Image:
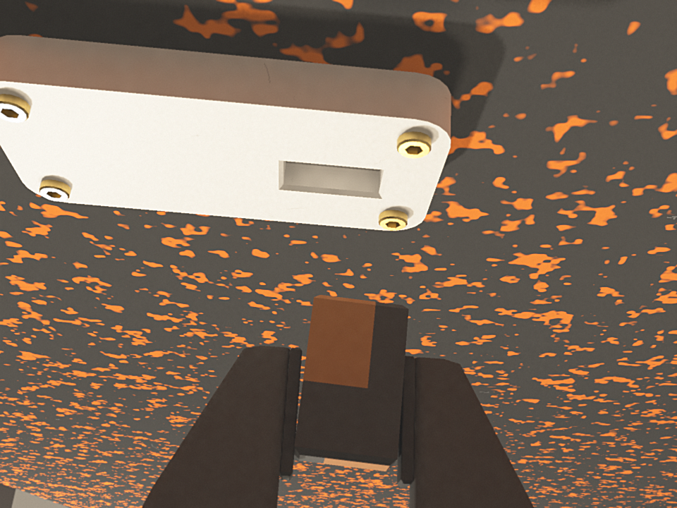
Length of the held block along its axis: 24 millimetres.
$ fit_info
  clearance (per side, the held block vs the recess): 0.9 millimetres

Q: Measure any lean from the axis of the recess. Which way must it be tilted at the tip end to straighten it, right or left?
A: left
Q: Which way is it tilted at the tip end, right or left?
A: right
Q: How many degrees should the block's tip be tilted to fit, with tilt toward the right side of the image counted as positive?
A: -2°
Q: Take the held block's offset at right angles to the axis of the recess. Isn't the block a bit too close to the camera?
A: No
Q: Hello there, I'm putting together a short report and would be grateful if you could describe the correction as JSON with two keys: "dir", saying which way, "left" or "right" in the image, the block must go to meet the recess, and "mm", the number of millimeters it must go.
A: {"dir": "left", "mm": 5.7}
